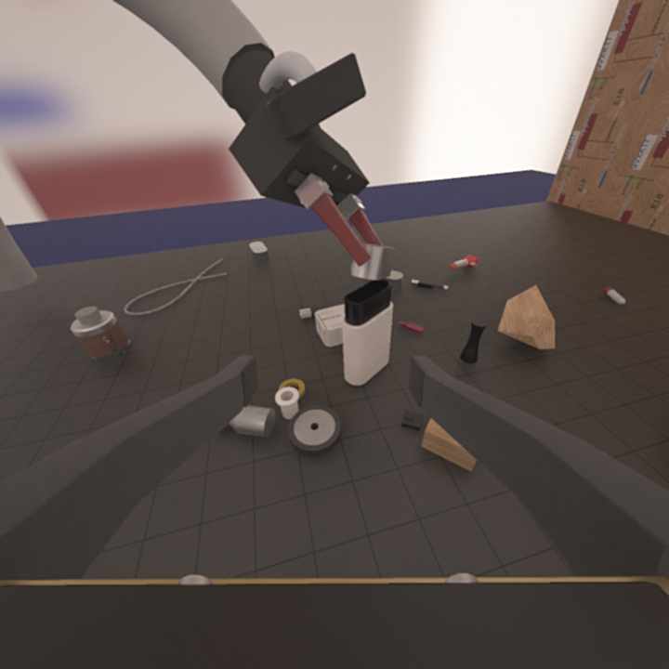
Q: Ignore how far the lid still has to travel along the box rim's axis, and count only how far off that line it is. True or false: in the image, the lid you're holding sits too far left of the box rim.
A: False
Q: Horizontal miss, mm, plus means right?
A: 2.1 mm
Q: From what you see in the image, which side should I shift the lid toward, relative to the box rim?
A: The left
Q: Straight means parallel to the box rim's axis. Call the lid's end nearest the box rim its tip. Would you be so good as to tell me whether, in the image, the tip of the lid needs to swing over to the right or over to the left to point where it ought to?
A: It needs to swing 9.2° over to the right.
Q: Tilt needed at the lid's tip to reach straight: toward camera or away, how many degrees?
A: Away, 19.6°
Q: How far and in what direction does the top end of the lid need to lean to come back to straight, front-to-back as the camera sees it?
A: 19.6° toward the camera
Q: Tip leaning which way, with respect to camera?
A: Toward the camera.
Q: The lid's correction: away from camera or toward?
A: Toward the camera.
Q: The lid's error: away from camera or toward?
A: Away from the camera.
